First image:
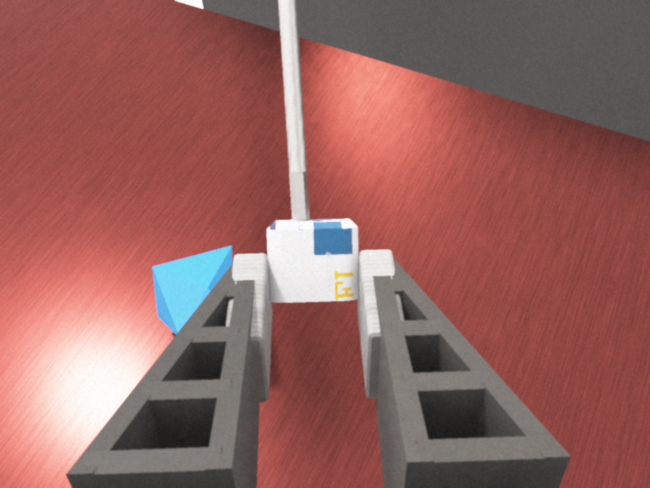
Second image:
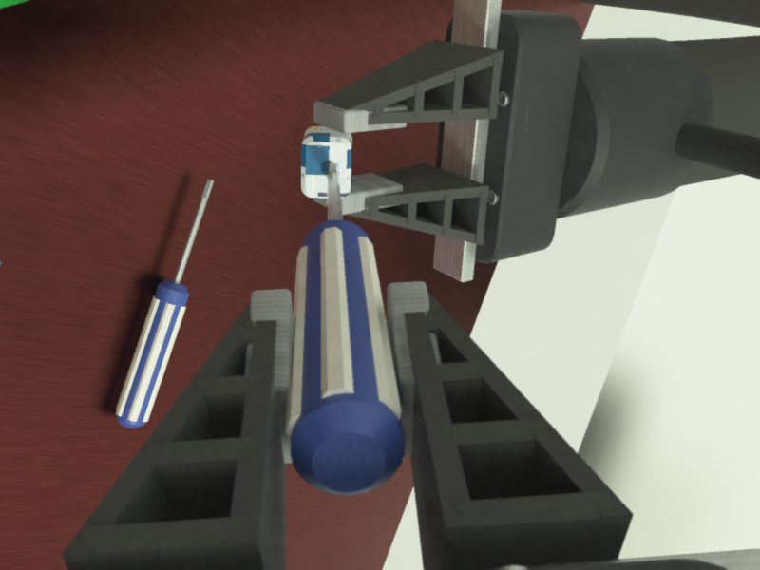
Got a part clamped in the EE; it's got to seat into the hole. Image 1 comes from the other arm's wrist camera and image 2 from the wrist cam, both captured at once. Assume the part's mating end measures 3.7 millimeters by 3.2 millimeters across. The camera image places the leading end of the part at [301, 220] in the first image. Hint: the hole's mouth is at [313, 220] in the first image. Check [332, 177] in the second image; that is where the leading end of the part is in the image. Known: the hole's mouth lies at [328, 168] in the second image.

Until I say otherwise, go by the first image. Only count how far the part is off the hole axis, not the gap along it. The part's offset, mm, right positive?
-2.6 mm
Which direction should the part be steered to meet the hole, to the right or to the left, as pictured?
It should be steered to the right.
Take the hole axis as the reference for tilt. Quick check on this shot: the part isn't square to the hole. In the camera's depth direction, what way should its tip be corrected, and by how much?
Toward the camera, 2°
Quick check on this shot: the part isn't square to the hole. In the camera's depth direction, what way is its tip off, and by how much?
Away from the camera, 2°
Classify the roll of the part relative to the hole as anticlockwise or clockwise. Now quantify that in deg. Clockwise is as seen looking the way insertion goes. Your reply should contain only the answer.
Anticlockwise, 4 degrees
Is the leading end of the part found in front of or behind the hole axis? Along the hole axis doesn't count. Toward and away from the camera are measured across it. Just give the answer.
In front
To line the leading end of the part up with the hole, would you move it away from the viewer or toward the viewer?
Away
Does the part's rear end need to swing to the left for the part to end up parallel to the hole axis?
No
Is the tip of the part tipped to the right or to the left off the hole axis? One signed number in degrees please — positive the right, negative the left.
2
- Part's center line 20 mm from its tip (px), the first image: [295, 122]
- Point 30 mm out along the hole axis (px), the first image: [308, 75]
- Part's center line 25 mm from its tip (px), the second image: [334, 204]
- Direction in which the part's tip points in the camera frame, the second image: [-0.07, -0.42, 0.91]
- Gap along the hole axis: 0.2 mm
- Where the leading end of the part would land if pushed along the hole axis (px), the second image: [332, 176]
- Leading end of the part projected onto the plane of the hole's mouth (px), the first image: [301, 221]
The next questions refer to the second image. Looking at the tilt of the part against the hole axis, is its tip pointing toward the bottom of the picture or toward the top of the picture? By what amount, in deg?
Up, 2 degrees
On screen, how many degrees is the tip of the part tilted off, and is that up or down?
2°, up
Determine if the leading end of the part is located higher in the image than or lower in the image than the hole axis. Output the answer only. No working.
Lower
